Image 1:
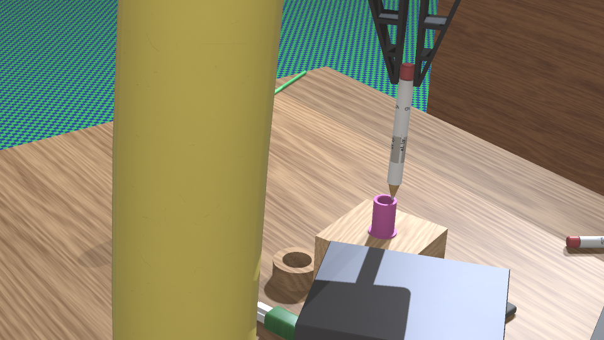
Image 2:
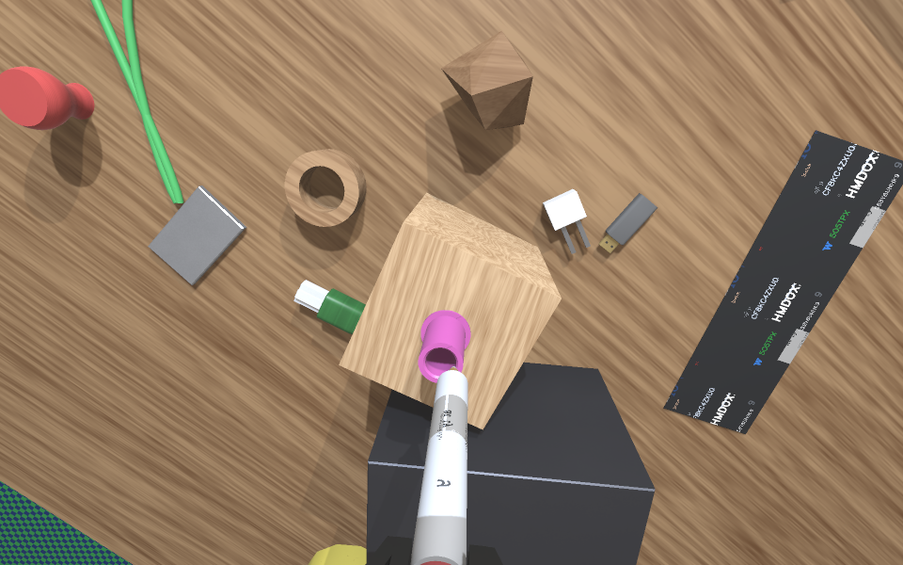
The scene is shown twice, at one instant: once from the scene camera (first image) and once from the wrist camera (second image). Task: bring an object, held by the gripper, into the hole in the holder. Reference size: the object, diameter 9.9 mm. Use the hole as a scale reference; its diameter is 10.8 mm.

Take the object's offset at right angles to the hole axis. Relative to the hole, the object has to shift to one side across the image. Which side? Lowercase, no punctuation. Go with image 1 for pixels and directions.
left
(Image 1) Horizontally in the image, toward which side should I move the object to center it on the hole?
The left.
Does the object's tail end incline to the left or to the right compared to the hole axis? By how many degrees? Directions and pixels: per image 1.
Right, 1 degree
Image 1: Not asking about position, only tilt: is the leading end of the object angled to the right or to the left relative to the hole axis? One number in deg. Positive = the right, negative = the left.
-1
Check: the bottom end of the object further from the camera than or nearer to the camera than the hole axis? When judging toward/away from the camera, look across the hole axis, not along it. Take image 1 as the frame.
Nearer
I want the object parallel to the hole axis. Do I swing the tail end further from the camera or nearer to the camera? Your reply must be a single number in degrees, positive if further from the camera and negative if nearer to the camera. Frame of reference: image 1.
-4
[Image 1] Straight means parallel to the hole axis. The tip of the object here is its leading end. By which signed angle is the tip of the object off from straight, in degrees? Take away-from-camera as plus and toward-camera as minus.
-4°
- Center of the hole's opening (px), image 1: (385, 199)
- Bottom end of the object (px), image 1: (392, 199)
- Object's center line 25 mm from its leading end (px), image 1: (396, 165)
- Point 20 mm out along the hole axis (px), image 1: (387, 173)
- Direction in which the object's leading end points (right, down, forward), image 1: [-0.07, 0.91, 0.40]
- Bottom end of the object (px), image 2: (453, 367)
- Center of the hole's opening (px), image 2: (440, 363)
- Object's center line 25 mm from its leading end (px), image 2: (450, 403)
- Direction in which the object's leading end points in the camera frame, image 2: [0.04, -0.25, 0.97]
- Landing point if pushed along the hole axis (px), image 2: (453, 365)
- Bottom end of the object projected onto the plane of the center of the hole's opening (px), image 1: (392, 201)
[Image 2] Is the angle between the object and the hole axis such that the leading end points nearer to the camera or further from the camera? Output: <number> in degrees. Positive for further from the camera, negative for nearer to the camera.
4
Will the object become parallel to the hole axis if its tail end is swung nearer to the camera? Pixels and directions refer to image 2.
No
